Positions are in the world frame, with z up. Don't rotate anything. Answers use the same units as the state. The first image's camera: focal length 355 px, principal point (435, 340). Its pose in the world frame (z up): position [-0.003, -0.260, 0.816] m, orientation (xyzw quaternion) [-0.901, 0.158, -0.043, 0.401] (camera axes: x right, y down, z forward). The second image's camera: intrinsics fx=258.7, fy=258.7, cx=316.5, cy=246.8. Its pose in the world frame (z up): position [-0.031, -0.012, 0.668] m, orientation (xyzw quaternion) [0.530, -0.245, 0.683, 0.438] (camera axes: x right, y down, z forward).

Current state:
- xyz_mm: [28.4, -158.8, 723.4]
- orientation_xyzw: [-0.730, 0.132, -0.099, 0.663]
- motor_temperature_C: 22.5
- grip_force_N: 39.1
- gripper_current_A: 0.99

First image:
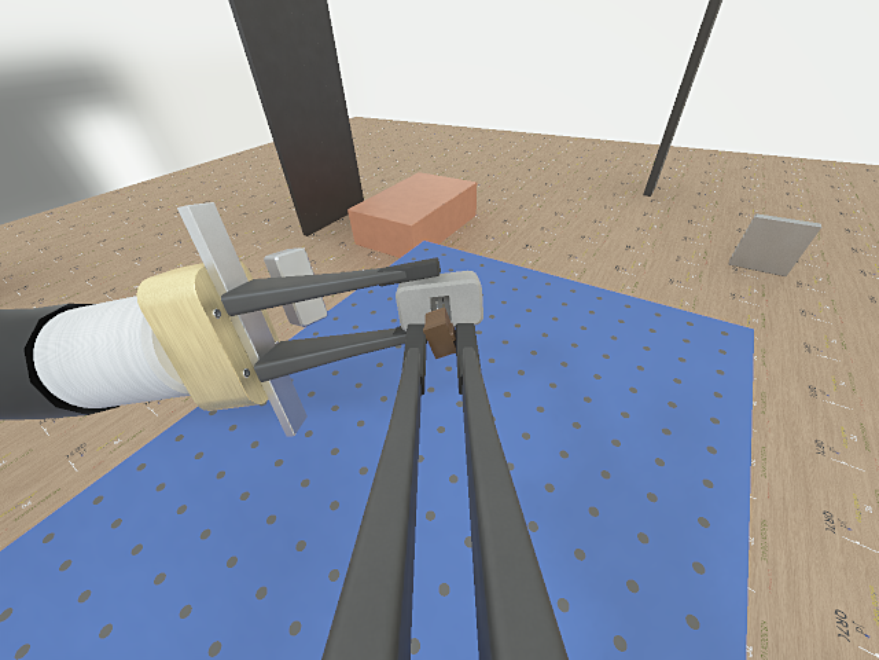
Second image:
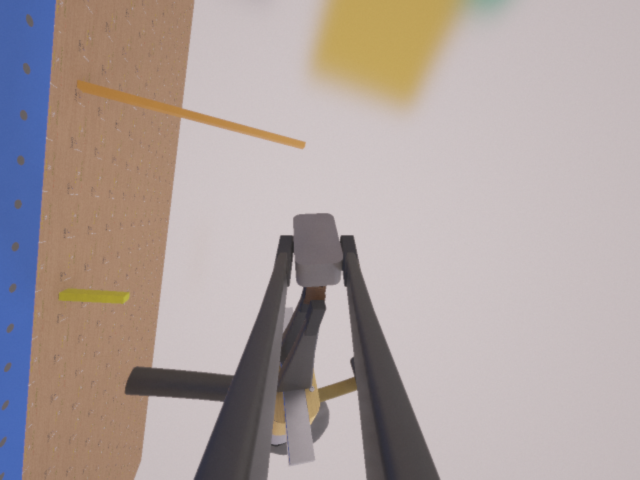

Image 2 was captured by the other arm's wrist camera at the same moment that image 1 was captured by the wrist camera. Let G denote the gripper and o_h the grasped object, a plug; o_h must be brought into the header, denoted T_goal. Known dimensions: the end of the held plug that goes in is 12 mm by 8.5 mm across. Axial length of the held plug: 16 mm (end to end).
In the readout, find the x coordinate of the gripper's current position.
28.4 mm
